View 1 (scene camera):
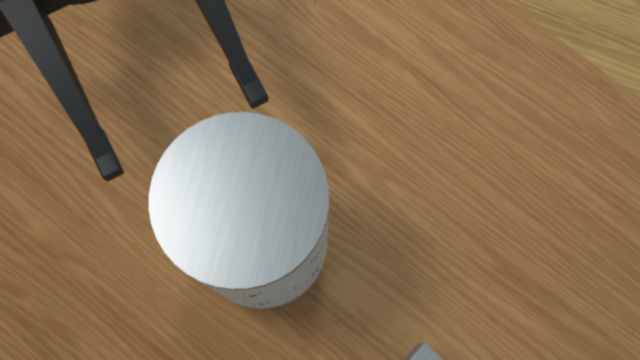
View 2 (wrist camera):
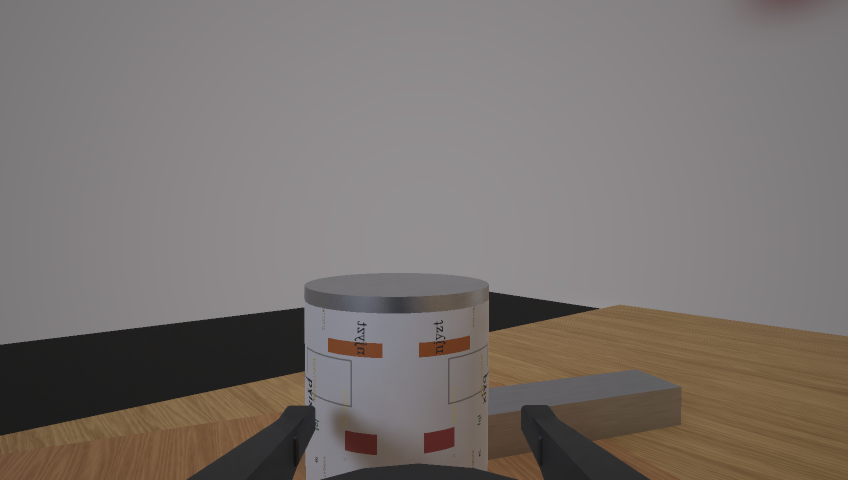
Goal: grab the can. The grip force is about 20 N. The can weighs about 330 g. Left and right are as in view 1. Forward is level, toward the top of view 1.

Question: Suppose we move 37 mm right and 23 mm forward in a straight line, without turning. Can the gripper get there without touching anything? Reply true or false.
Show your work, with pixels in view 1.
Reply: Path of the gripper's tip: (187, 138) to (277, 86)
Height above the table: 88 mm to 88 mm
Nothing is in the way.
Answer: true
